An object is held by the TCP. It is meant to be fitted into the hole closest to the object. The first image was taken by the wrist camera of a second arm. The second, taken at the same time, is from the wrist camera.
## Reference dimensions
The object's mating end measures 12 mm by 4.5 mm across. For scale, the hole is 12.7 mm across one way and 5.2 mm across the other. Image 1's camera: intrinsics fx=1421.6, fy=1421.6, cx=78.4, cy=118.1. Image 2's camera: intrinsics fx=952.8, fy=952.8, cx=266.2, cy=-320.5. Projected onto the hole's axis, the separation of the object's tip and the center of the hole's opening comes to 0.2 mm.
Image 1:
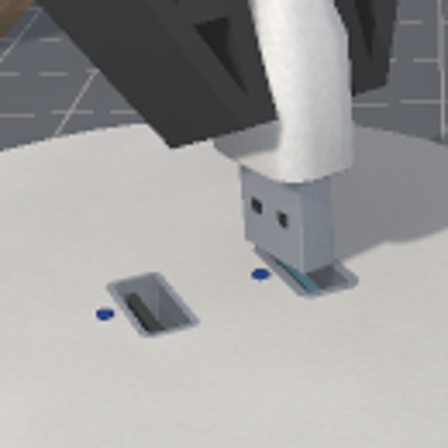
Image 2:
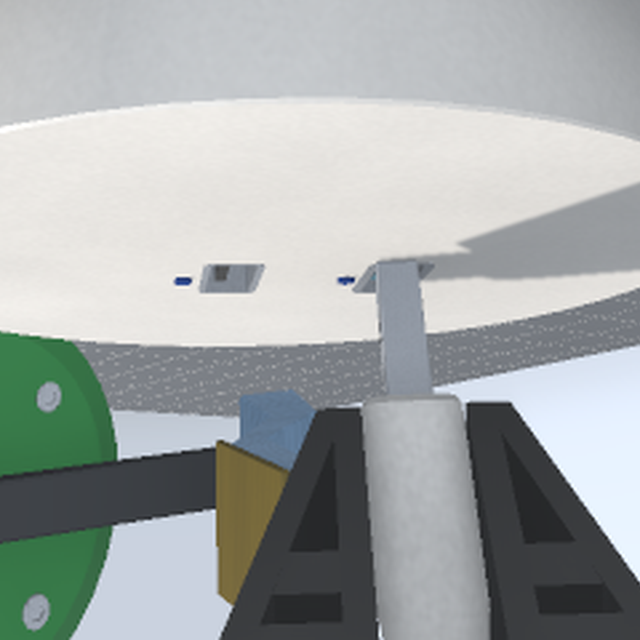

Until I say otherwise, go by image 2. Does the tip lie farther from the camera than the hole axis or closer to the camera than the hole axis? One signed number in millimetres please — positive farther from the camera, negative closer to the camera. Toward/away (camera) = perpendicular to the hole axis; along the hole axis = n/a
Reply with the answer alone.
-3
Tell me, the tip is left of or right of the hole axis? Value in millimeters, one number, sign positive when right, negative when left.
0
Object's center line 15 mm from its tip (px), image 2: (413, 443)
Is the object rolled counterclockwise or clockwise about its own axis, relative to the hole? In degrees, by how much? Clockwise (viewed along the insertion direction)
10 deg counterclockwise
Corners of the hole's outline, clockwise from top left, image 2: (380, 264), (426, 264), (402, 290), (360, 291)
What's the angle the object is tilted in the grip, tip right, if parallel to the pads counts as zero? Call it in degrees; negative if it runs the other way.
0
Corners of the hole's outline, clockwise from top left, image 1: (261, 248), (301, 238), (351, 282), (308, 293)
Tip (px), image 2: (395, 273)
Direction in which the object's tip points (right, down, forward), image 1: [0.12, 0.93, 0.34]
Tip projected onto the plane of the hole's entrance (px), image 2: (395, 271)
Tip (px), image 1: (289, 252)
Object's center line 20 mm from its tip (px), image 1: (276, 90)
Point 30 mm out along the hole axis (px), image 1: (287, 13)
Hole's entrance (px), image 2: (391, 278)
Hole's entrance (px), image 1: (304, 264)
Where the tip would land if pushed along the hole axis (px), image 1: (289, 253)
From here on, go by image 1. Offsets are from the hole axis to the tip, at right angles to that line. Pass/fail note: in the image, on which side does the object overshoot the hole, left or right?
Left
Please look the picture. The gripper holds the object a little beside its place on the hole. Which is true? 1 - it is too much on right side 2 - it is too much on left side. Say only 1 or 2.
2
